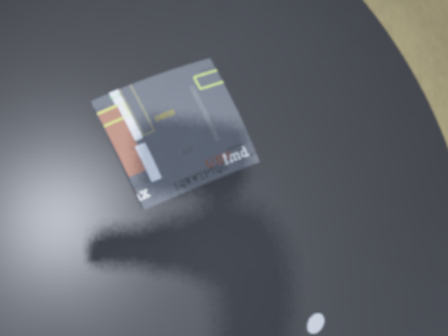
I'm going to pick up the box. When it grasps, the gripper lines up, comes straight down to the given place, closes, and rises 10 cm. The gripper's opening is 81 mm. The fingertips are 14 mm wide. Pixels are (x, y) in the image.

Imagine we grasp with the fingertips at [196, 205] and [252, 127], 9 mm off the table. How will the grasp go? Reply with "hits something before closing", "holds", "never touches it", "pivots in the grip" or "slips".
slips
